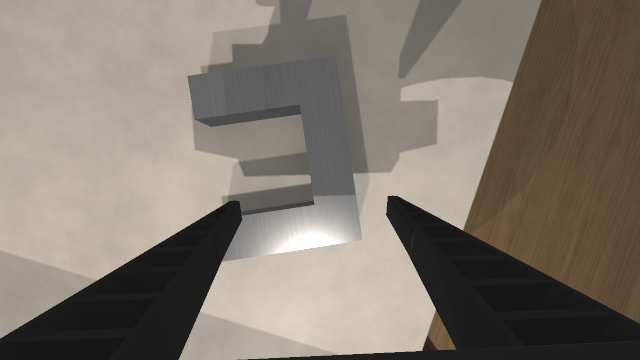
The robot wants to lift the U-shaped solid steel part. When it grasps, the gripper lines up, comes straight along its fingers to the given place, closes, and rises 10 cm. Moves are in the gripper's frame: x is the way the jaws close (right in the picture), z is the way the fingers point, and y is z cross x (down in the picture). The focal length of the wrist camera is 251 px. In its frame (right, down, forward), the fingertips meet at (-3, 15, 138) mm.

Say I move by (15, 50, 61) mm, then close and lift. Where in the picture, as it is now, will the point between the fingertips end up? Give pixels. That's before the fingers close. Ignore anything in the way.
(332, 225)

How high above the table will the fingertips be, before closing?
-8 mm

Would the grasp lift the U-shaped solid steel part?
No.

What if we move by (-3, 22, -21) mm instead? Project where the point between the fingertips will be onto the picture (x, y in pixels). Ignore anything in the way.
(310, 266)

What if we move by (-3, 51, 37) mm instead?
(311, 244)

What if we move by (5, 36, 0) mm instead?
(324, 261)
